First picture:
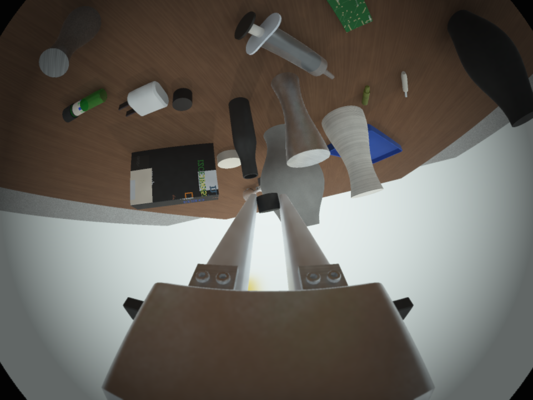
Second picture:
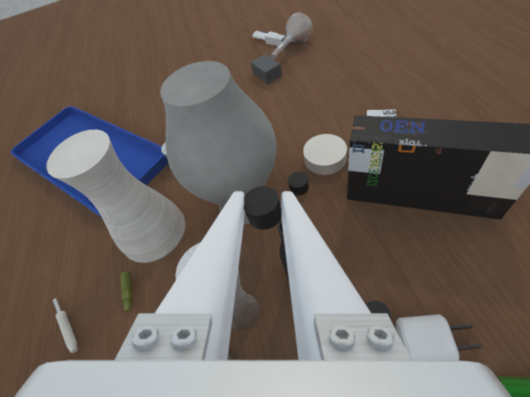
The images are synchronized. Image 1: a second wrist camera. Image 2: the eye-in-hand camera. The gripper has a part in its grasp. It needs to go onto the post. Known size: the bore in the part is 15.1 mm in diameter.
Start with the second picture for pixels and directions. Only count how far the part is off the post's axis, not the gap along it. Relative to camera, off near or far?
Near
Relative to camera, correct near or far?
Far
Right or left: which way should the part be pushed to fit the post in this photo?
It should be pushed to the right.
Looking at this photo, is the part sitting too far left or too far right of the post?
It's sitting too far left.
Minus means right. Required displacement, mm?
-12 mm
